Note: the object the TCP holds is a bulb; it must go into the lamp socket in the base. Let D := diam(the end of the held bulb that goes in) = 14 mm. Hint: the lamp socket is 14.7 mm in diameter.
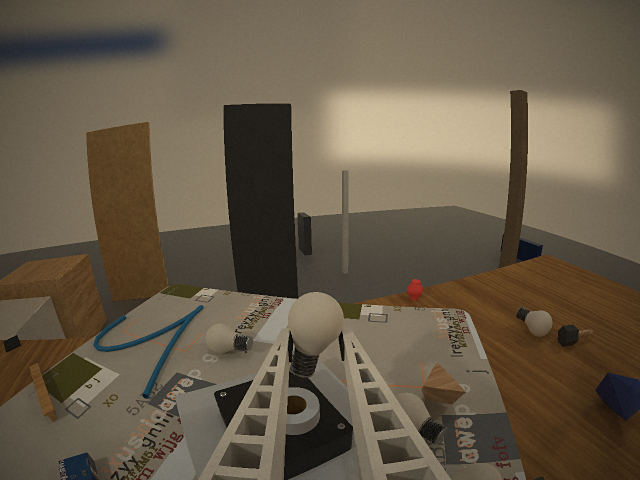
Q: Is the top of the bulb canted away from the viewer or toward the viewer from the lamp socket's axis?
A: away

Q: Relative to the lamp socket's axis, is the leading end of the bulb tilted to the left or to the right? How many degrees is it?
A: left, 17 degrees

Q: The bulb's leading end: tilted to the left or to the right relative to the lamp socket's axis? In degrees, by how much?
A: left, 17 degrees

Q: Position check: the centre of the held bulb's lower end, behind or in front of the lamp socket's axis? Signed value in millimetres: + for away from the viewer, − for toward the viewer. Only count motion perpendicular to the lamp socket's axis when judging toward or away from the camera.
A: +9
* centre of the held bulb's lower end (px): [301, 371]
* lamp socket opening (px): [293, 404]
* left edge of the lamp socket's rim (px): [279, 405]
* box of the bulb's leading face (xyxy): [289, 365, 313, 378]
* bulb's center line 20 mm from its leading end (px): [310, 339]
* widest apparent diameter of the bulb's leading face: 25 px
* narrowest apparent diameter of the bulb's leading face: 11 px
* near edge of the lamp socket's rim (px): [294, 414]
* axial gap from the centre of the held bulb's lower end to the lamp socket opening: 16 mm
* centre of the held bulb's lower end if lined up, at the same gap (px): [290, 384]
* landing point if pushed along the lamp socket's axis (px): [303, 392]
